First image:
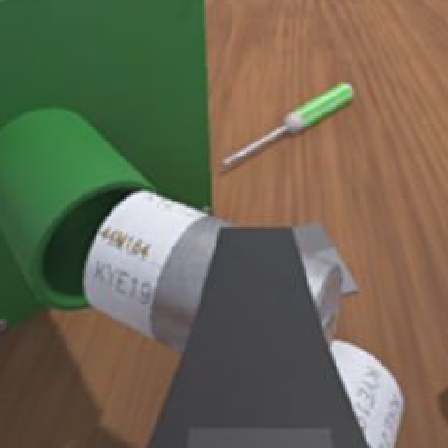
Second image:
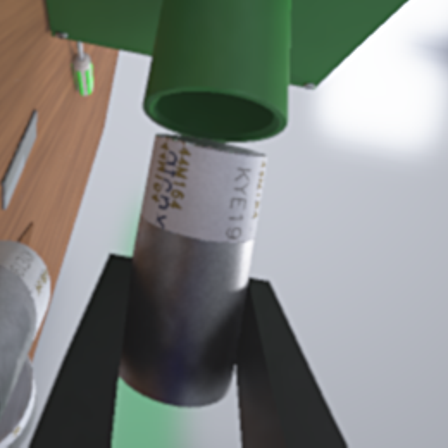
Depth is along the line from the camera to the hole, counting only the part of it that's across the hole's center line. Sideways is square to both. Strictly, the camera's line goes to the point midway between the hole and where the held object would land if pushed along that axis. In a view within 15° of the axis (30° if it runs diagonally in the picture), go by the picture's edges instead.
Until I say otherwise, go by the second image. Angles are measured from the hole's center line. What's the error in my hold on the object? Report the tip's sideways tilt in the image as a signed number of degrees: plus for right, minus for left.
4°
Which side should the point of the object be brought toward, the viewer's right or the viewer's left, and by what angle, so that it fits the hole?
The viewer's left, 4°
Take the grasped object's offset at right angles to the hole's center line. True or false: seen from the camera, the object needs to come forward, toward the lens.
True
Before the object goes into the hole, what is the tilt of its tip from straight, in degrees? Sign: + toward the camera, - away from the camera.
+22°
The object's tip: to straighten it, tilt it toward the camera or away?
Away, by 22°.
